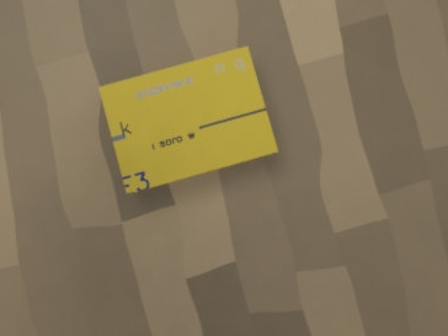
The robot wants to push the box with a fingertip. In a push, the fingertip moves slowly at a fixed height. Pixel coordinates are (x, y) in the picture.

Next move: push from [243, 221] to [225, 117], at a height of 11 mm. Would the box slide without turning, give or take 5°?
No.
